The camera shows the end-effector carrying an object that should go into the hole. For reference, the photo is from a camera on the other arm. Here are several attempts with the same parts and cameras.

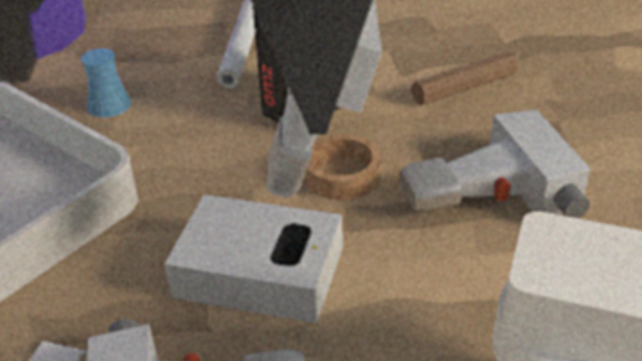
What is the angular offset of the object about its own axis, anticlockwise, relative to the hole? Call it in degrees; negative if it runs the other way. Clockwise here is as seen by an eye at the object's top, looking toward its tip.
15
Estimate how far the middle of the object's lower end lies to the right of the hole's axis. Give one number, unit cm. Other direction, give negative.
-0.19
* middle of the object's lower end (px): (280, 178)
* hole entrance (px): (291, 244)

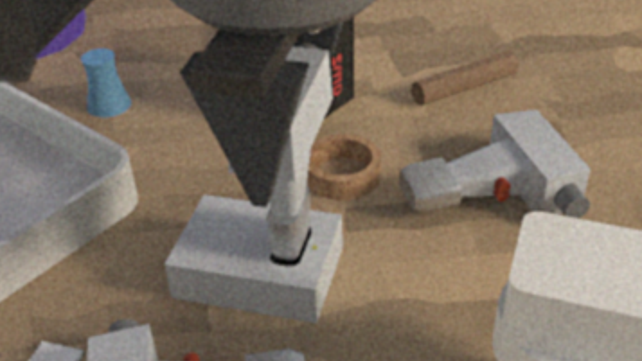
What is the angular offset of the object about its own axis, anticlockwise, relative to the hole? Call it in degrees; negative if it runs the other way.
0
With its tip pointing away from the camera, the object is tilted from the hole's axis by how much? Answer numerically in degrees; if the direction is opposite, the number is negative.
0
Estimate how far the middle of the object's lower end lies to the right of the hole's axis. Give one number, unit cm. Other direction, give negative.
0.00
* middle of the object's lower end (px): (291, 241)
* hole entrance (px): (291, 244)

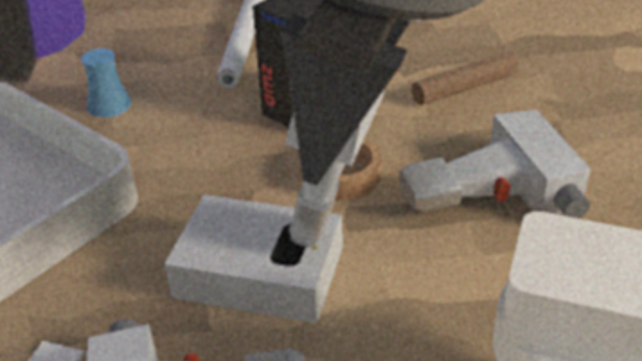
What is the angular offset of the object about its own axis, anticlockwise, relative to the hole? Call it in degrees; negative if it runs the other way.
-1
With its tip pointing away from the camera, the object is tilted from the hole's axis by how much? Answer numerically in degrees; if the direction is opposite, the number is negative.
-2
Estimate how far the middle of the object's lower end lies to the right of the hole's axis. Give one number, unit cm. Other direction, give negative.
0.60
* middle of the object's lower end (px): (308, 230)
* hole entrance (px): (291, 244)

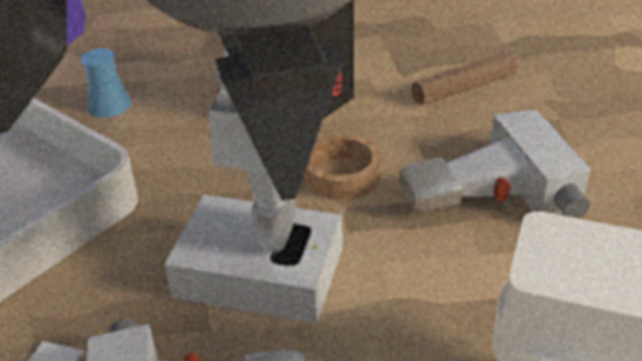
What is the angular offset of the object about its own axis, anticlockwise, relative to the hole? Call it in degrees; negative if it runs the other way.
1
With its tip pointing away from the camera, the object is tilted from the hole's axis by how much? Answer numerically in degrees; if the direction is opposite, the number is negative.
0
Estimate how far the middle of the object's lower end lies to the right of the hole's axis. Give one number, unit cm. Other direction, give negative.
-0.47
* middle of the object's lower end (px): (276, 234)
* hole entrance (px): (291, 244)
